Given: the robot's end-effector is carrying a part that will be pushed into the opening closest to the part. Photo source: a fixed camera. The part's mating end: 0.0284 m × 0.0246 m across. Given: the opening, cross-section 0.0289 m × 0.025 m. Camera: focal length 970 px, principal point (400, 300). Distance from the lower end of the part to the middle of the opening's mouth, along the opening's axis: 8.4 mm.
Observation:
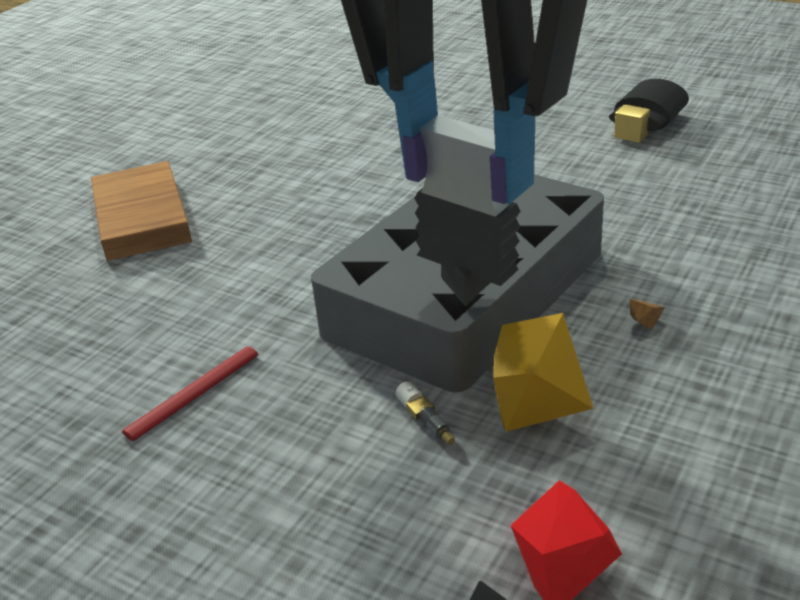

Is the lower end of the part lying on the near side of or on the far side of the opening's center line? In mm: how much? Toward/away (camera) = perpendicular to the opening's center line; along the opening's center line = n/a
0.7 mm to the far side

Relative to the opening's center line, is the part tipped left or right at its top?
Right

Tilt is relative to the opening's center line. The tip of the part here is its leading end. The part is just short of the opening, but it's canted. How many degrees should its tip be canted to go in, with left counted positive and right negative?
-2°

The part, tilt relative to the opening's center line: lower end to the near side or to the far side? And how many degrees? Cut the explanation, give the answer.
1° to the far side

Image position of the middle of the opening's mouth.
(457, 302)

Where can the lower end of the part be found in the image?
(466, 288)

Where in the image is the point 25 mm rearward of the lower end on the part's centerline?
(466, 248)

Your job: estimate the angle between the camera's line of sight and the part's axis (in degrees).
54

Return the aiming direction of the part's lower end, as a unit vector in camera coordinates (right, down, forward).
[0.04, 0.81, 0.59]
